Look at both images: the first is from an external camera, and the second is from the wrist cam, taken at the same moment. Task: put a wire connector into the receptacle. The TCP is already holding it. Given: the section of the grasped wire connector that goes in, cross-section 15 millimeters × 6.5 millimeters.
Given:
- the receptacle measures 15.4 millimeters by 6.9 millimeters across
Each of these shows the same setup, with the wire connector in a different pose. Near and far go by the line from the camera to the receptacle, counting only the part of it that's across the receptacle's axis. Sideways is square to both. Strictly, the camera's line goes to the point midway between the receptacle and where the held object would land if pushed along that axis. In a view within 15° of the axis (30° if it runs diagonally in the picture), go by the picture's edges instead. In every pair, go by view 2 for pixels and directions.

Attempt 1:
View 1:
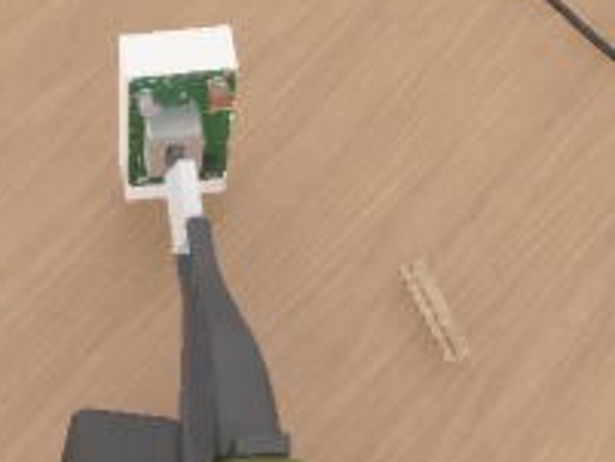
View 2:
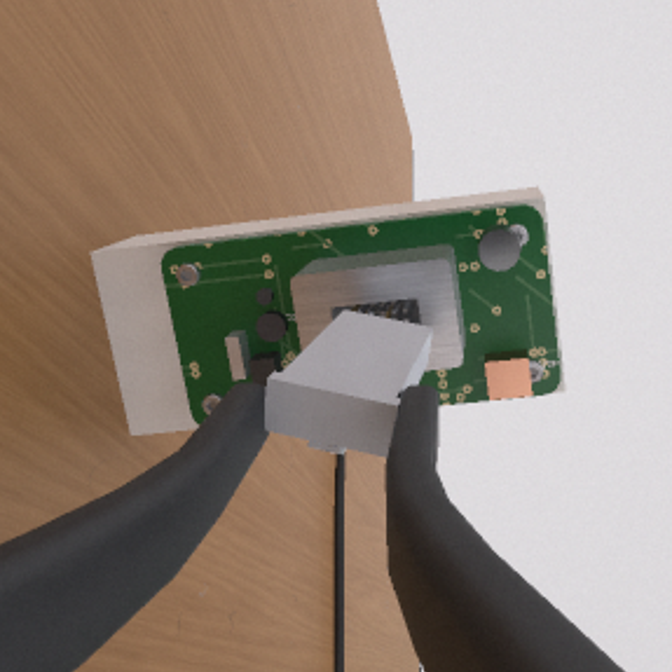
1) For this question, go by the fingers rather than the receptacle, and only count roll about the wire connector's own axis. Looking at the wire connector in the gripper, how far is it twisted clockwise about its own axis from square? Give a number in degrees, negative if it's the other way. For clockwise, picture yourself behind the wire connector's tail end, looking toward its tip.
8
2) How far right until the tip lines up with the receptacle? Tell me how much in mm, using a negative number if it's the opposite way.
-2.5
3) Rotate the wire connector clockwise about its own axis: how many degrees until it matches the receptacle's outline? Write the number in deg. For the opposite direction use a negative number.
-16
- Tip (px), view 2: (386, 336)
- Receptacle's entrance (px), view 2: (376, 321)
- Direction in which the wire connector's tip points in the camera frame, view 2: [0.14, -0.17, 0.98]

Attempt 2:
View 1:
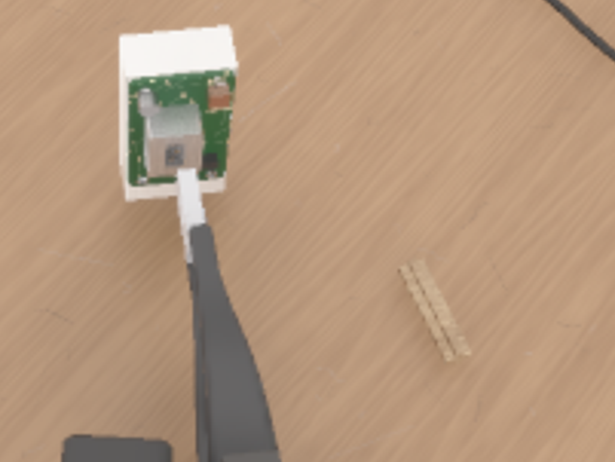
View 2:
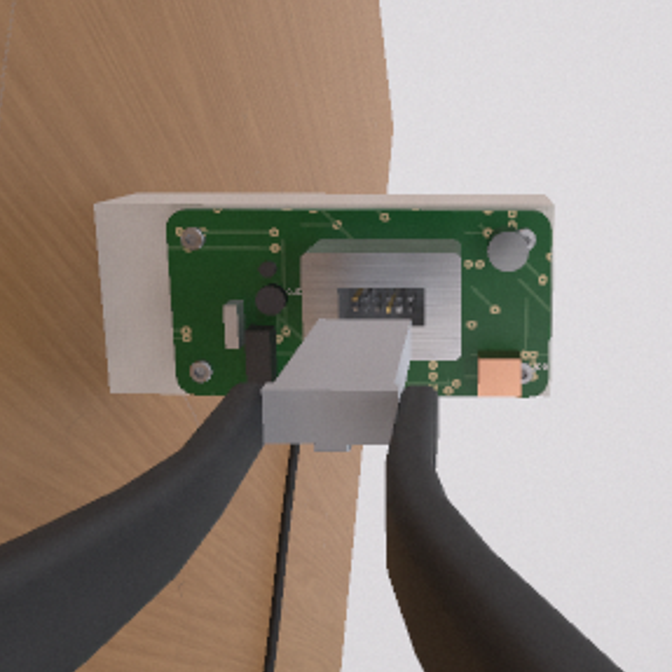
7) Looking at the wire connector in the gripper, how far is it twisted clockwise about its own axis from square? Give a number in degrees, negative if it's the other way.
0
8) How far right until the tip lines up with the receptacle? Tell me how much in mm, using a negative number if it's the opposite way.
0.5
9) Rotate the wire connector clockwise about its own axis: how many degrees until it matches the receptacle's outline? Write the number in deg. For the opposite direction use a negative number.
0
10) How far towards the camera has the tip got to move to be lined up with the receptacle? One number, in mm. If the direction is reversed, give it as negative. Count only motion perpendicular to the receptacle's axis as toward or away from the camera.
2.9
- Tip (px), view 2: (365, 337)
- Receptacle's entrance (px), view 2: (381, 307)
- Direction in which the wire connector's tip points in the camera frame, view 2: [0.01, -0.16, 0.99]

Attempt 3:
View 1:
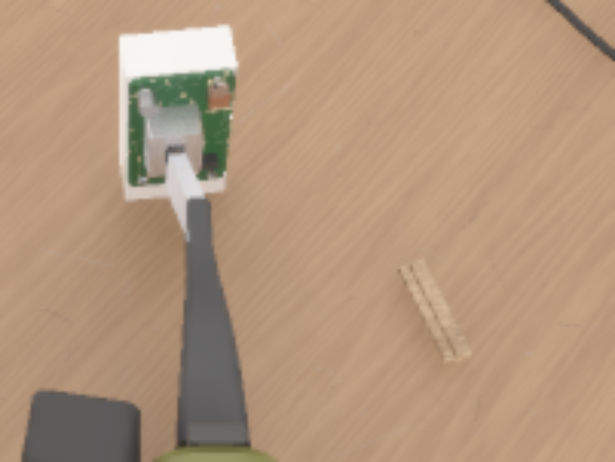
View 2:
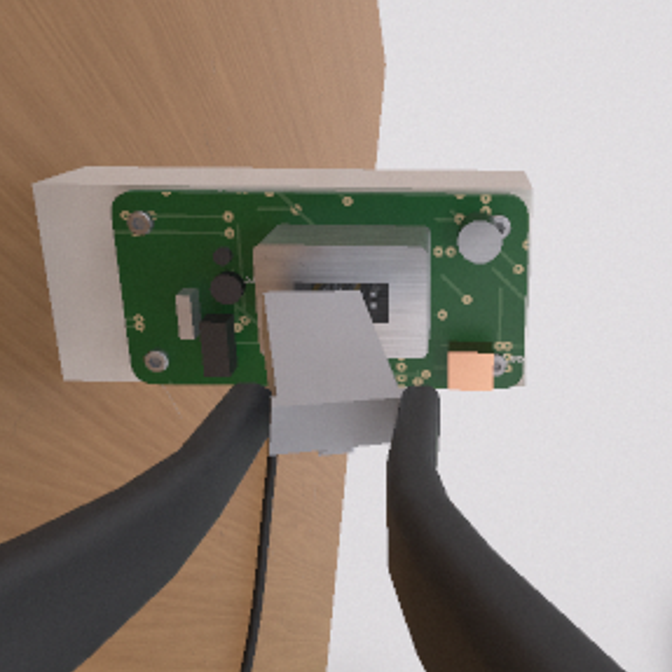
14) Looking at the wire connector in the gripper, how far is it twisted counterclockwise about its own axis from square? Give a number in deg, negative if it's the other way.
-9
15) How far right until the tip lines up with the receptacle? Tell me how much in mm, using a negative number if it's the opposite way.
4.0
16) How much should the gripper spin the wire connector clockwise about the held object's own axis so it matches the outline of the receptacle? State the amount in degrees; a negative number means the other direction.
-7
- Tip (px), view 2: (311, 308)
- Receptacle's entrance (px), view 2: (341, 303)
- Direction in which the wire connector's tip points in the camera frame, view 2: [-0.32, -0.38, 0.87]

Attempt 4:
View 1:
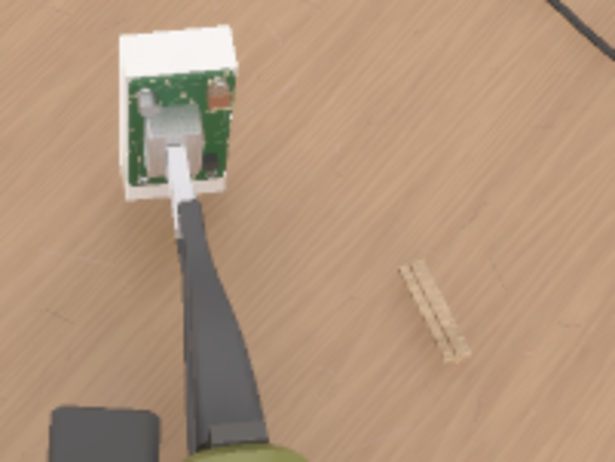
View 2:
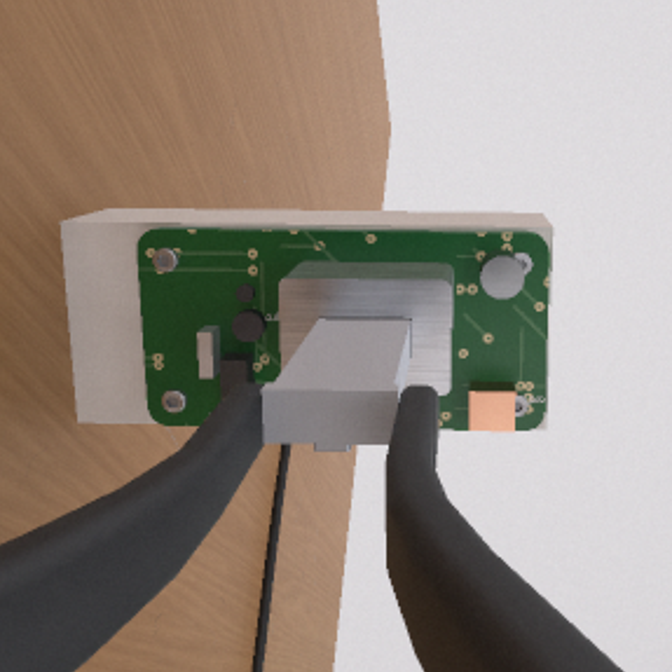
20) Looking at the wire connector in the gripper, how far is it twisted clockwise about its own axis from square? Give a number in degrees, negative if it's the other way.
0
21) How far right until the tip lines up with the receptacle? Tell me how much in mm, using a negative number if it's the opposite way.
0.0
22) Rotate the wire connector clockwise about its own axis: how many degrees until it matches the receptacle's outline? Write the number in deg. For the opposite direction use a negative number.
0
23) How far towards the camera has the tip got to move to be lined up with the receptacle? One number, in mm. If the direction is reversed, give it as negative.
0.0
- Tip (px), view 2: (365, 337)
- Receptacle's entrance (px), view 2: (365, 337)
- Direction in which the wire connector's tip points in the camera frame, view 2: [0.01, -0.16, 0.99]
